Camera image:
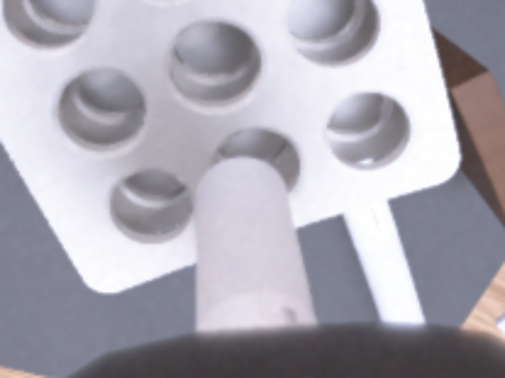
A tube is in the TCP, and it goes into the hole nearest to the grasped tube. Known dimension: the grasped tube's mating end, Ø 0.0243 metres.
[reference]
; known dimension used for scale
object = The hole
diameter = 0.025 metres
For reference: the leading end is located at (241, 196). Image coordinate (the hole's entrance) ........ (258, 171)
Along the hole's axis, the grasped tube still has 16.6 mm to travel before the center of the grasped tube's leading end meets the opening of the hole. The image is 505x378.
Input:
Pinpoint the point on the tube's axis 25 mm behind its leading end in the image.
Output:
(246, 243)
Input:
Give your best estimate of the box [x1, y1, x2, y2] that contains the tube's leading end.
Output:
[200, 160, 281, 230]
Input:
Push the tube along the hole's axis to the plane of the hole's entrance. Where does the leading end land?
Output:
(238, 172)
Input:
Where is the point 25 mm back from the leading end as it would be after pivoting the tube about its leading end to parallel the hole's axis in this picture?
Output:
(246, 240)
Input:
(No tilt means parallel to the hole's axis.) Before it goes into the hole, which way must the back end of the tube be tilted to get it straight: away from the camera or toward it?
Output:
The back end must be tilted 2° toward the camera.
